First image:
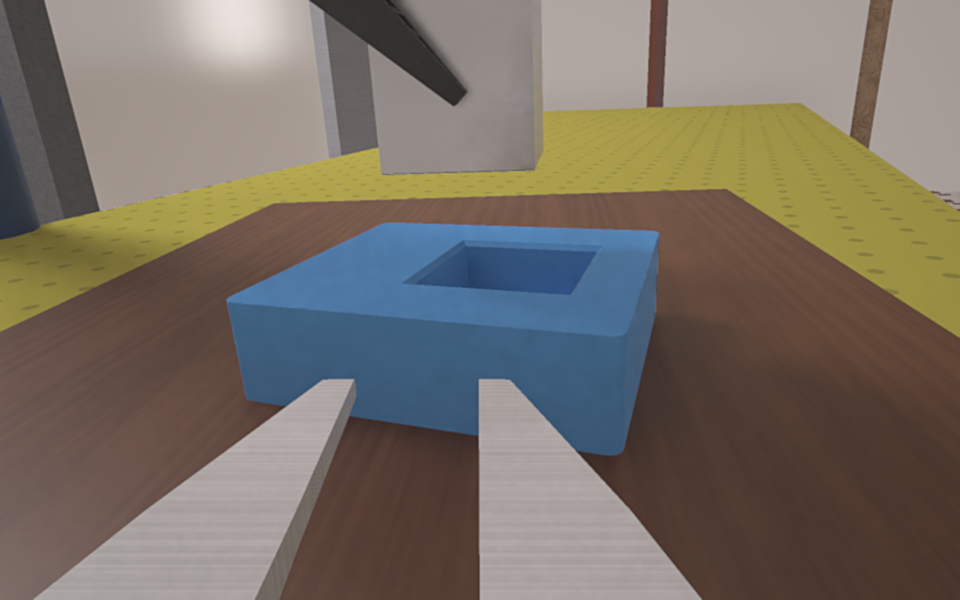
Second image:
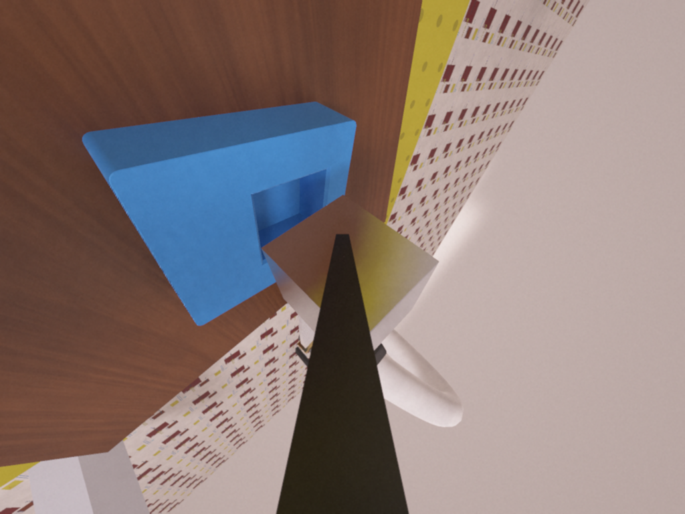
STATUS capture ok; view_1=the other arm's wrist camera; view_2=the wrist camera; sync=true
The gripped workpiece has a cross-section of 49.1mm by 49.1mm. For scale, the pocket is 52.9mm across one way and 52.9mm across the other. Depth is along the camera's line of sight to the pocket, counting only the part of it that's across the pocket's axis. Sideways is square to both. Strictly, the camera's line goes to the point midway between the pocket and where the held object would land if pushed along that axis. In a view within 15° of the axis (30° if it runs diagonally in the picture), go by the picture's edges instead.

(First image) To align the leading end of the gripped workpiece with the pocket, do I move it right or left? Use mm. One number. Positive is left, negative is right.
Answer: -12
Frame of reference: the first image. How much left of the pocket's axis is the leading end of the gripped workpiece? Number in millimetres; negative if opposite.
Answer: 12
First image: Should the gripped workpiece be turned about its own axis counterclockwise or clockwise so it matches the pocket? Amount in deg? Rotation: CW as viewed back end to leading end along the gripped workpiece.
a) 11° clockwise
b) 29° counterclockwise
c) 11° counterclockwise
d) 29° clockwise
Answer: a
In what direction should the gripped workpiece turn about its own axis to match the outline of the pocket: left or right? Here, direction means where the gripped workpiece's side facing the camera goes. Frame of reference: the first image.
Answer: Left
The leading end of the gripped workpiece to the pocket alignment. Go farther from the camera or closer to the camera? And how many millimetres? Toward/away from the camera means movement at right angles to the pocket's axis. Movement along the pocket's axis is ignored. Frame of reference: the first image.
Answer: Closer, 12 mm
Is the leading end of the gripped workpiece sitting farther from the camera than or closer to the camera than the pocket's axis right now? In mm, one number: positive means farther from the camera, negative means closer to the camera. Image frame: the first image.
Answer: 12
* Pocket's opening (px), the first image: [509, 263]
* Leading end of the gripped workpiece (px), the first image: [469, 162]
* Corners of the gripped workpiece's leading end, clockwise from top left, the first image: [381, 175], [418, 155], [543, 151], [535, 170]
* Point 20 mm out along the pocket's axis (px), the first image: [507, 206]
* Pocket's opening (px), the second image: [295, 217]
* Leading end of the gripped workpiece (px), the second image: [310, 250]
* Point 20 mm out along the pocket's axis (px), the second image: [315, 234]
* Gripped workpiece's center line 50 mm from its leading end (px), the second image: [379, 311]
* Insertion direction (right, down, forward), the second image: [-0.70, -0.59, 0.41]
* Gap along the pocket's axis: 34 mm
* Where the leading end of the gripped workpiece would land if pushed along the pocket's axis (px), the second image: [274, 217]
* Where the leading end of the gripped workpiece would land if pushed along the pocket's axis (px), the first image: [474, 255]
